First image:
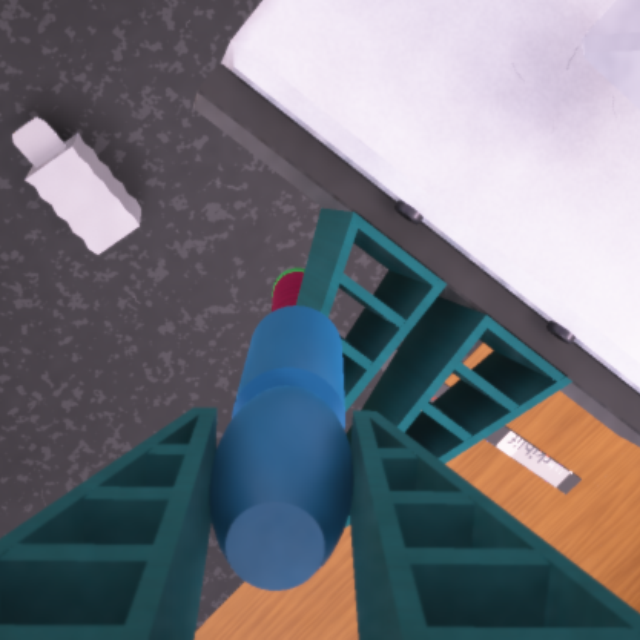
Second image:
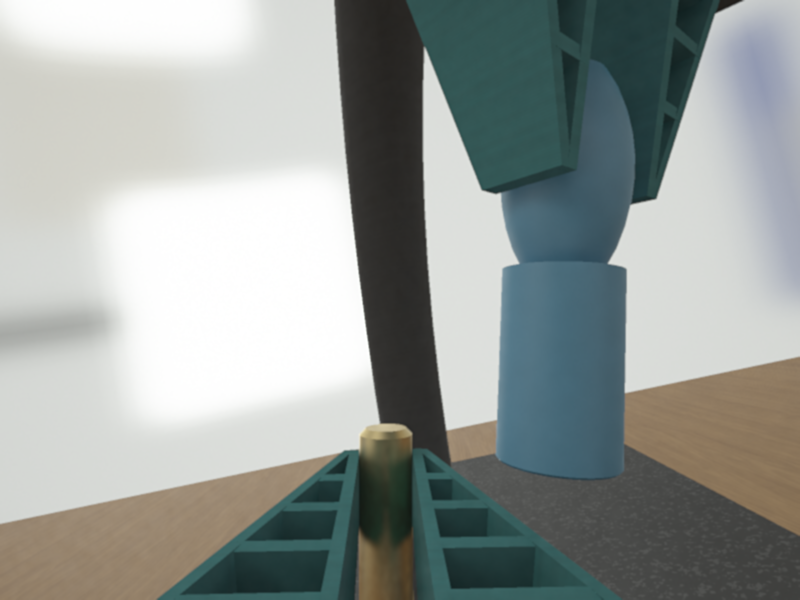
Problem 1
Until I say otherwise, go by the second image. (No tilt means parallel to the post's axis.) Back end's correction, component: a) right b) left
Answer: b
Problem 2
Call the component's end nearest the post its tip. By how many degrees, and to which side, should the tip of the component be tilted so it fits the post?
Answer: 3° to the right
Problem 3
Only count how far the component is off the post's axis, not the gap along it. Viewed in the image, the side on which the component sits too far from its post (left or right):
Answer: Right
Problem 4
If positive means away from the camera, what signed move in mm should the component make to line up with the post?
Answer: +22.0 mm
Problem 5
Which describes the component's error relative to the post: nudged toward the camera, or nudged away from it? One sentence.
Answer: It's nudged toward the camera.
